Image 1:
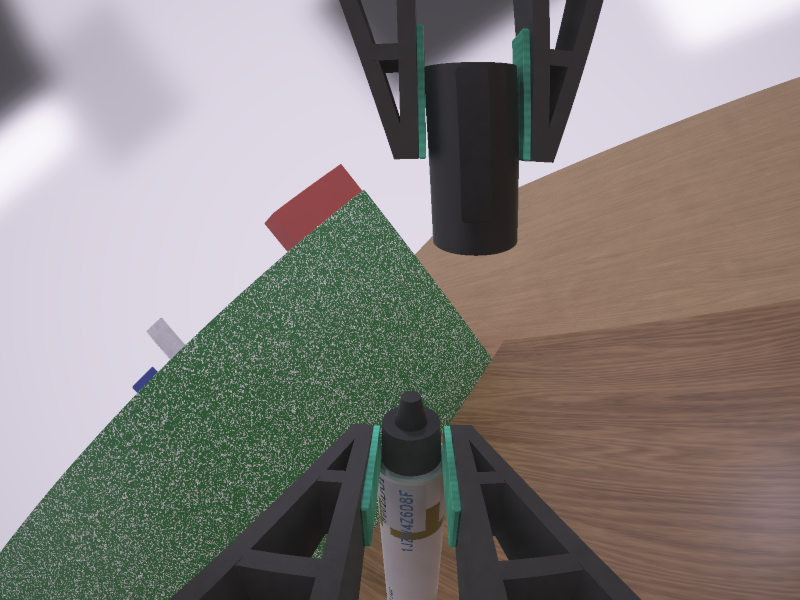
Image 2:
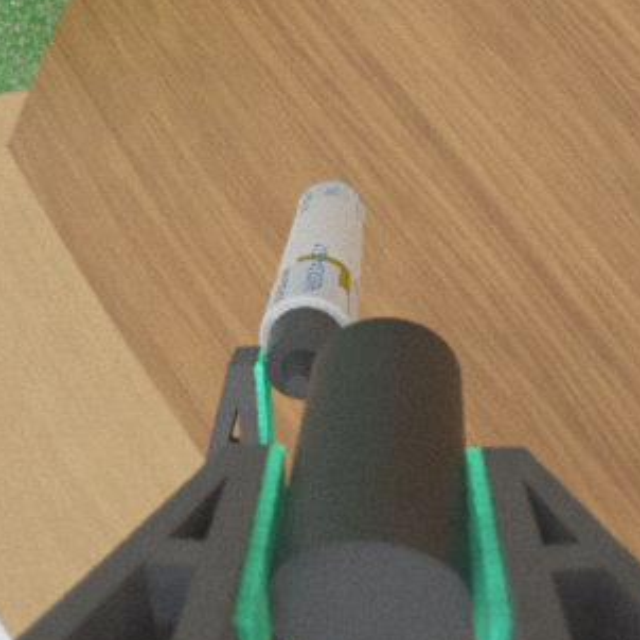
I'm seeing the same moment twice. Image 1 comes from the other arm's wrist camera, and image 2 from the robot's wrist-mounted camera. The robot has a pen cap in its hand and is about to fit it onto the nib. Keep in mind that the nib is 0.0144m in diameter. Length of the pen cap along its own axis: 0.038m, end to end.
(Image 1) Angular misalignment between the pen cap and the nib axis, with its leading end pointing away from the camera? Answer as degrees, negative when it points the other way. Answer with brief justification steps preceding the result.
If it were straight, the pen cap would be seen about 77° from end-on
It's seen about 70° from end-on
Its back end leans 77 - 70 = 7° nearer to the camera, so its leading end points further from the camera
Final answer: 7
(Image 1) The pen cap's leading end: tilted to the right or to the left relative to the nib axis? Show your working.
Leading end at [475, 240]
30 mm back along its center line: [471, 104]
If it were straight, that would be at [476, 105]
The difference has a component of 5.7 px to the left
At about 4.77 px/mm, that's 5.7 / 4.77 = 1.2 mm
Its back end leans asin(1.2 / 30) = 2° that way, so its leading end points to the right
Final answer: Right
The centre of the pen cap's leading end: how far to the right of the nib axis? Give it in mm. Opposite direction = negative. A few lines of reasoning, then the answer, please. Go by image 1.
Leading end at [475, 240], nib at [410, 396]
Gap along the axis ≈ 29.6 mm
Pushed straight on, it lands at [469, 356]
Its miss has a component of 57.1 px to the right
Scale that way ≈ 4.31 px/mm
Offset = 57.1 / 4.31 = 13.2 mm
Final answer: 13.2
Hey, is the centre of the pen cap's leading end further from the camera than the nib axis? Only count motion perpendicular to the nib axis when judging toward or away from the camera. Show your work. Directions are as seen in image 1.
Image 1: leading end at [475, 240], nib at [410, 396]
Image 2: leading end at [386, 380], nib at [298, 387]
Let g be the gap along the axis, d the offset away from image 1's camera, and s the offset to the right in image 1
s ≈ 13.2 mm
In image 1 it looks 33.9 mm out along the axis: 0.82 g + 0.57 d - 0.05 s = 33.9
In image 2 it looks -2.8 mm out along the axis: 0.49 g - 0.87 d - 0.12 s = -2.8
Solving: g = 29.6 mm, d = 18.1 mm
Final answer: Yes
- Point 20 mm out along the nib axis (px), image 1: [409, 310]
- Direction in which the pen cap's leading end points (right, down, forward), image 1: [0.07, 0.88, 0.46]
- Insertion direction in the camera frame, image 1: [0.02, 0.93, 0.37]
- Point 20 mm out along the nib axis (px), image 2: [286, 452]
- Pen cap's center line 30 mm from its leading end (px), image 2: [372, 550]
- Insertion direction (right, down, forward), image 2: [0.02, -0.26, 0.96]
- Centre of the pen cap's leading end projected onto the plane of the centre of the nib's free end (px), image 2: [385, 291]
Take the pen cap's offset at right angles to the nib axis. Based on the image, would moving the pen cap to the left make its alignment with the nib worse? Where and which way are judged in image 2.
No
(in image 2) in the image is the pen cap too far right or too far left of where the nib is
too far right
